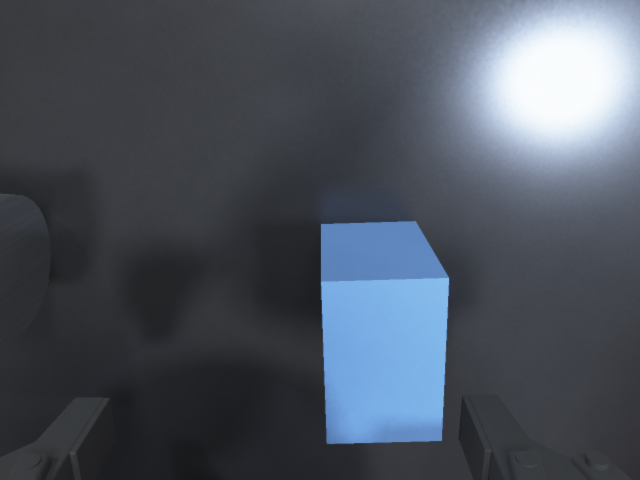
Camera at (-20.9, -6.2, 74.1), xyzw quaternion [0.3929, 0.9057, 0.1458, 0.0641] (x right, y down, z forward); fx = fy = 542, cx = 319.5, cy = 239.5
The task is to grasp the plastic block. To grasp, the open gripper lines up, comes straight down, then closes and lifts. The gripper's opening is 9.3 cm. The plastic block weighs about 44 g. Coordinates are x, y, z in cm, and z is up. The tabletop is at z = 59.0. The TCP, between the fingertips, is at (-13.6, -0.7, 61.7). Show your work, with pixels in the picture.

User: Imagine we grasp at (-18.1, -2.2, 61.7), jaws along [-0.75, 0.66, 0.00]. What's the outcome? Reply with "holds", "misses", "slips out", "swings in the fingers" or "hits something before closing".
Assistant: Open fingertips: (174, 284) and (555, 250)
Their height above the table: 2.7 cm
Way in: clear.
The fingers overlap it by 1.6 cm from their tips.
Width at the pads: 2.7 cm
Once gripped, the pads press on it head-on.
Weight: about 44 g
Center of mass: (375, 321), 1.8 cm horizontally from the middle of where it's gripped
The pads can hold that.
Answer: holds
